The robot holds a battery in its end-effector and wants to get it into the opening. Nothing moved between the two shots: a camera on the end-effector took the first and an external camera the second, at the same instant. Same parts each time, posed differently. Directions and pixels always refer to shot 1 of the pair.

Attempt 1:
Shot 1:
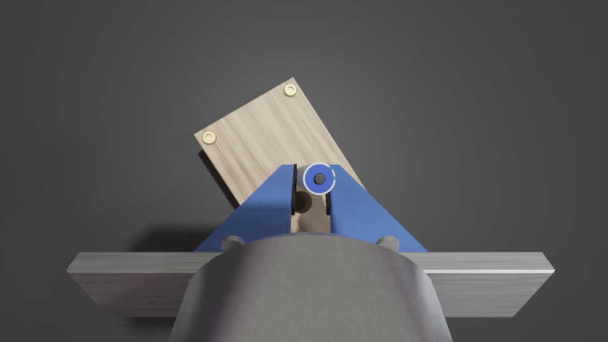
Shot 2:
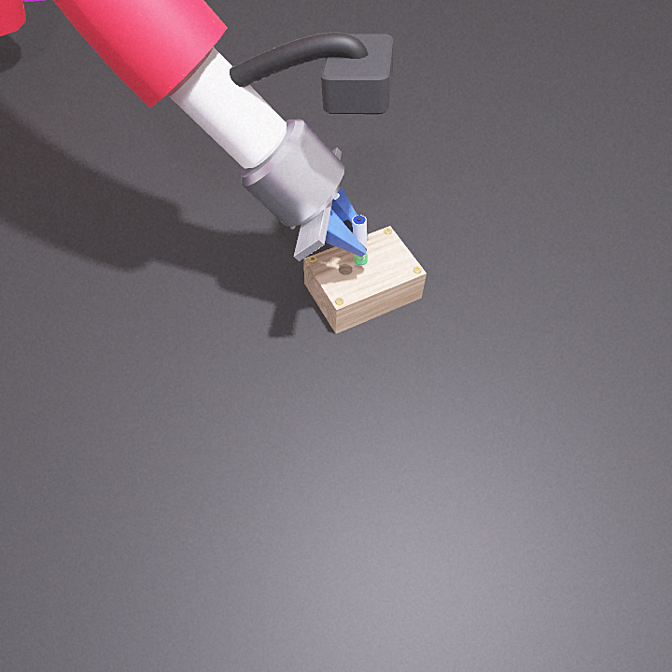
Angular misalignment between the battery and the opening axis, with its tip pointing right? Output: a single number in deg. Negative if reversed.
2

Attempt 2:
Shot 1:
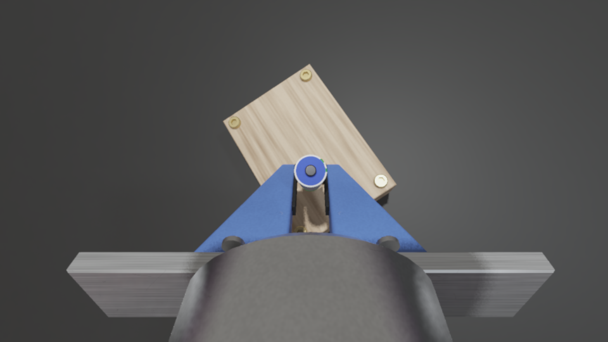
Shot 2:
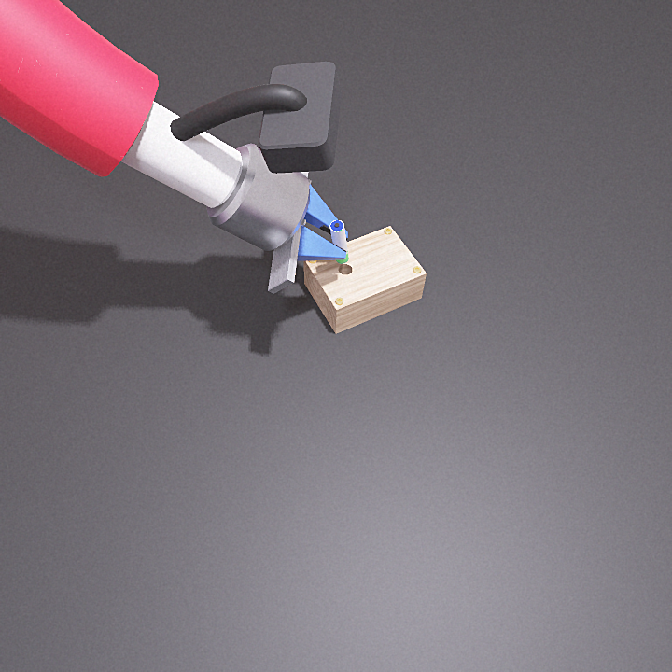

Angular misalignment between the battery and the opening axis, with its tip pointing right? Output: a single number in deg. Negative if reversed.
-8

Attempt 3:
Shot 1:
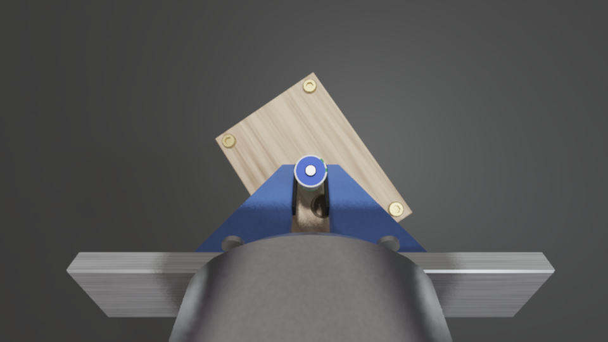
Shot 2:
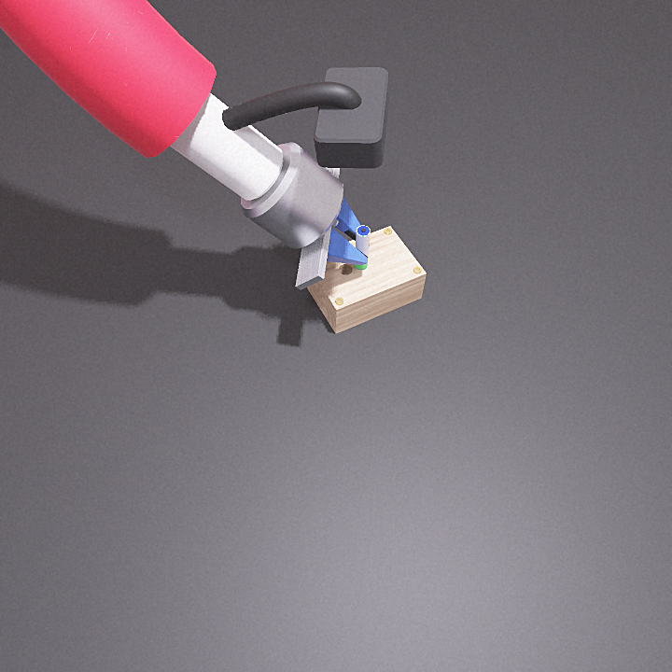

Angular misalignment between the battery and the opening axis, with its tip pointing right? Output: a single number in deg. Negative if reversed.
-5
